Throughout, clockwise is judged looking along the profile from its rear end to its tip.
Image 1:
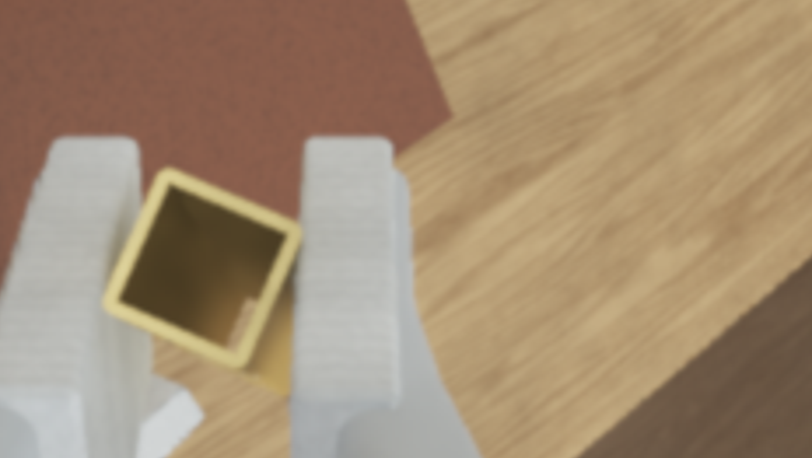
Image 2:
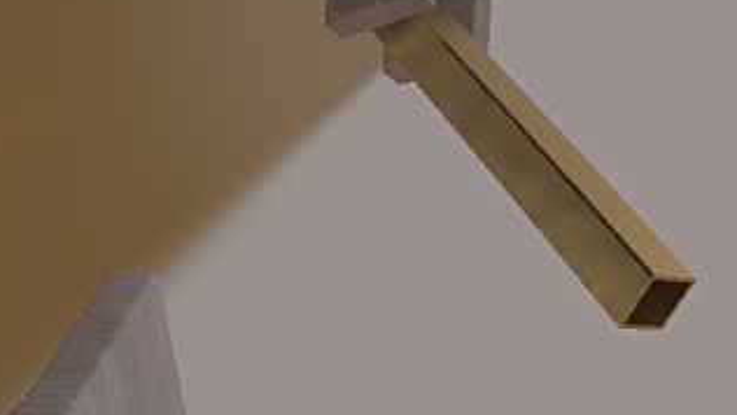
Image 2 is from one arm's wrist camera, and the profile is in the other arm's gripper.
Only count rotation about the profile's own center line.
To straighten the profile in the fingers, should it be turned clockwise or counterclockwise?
Counterclockwise
